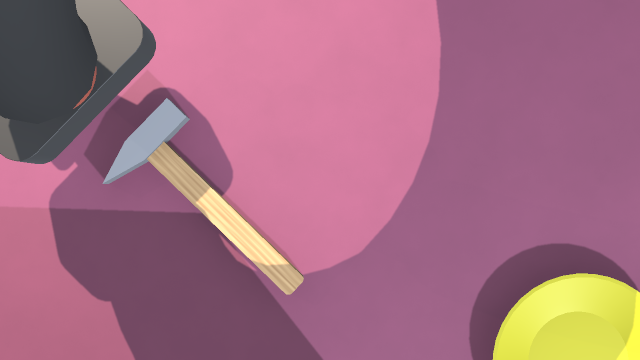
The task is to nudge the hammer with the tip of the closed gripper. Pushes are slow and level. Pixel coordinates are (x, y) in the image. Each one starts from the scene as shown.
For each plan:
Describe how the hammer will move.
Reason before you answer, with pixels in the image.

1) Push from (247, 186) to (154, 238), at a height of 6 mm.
Center of mass: (157, 147)
Looking along the push, its line passes 62 mm left of the center of mass.
Pushing on the left turns it clockwise.
Answer: It slides, and turns clockwise by about 55° (seen from above).

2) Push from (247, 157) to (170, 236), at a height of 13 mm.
Center of mass: (157, 147)
Looking along the push, its line passes 58 mm left of the center of mass.
Pushing on the left turns it clockwise.
Answer: It slides, and turns clockwise by about 45° (seen from above).
